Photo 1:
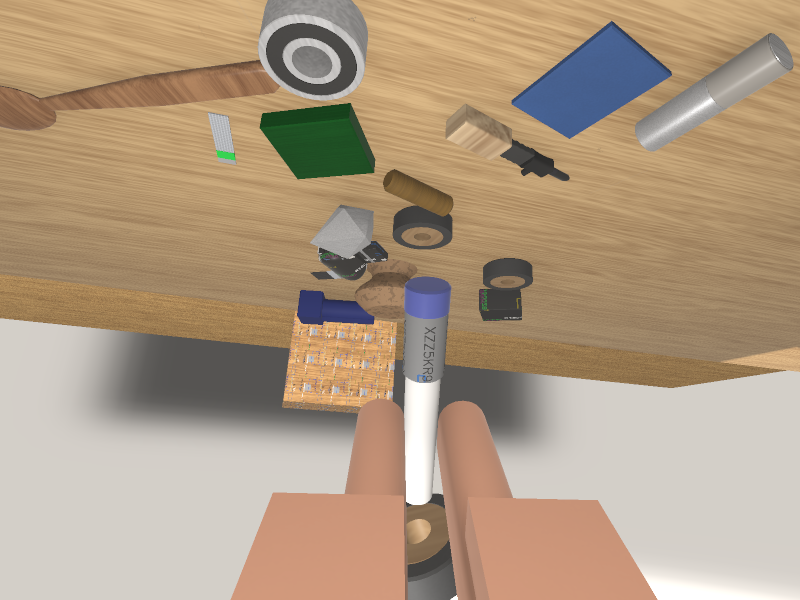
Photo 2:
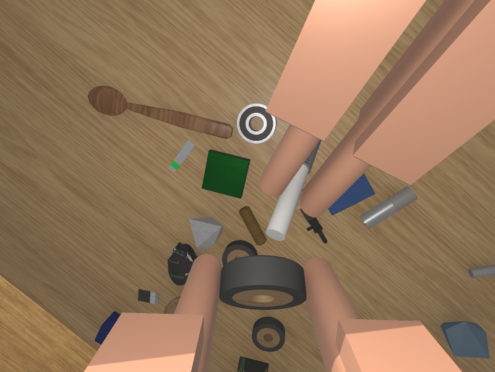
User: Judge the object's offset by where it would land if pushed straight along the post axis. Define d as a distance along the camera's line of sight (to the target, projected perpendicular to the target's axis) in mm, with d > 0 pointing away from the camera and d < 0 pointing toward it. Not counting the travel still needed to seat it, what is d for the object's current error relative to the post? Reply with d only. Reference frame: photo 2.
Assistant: 1.5
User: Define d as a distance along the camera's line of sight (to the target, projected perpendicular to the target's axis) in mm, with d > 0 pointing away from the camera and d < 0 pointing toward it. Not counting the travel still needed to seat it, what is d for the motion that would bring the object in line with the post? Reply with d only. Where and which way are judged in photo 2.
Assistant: -1.5
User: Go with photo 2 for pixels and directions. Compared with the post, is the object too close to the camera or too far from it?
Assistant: Too far
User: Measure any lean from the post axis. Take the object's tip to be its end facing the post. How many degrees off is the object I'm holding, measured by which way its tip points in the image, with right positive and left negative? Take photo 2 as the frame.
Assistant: -20.4°
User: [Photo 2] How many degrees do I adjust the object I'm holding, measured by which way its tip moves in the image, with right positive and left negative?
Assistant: 20.4°
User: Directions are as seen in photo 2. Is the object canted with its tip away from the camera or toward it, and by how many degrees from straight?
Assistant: Tip away from the camera, 2.8°
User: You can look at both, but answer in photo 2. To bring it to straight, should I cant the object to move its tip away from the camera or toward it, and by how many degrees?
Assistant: Tip toward the camera, 2.8°
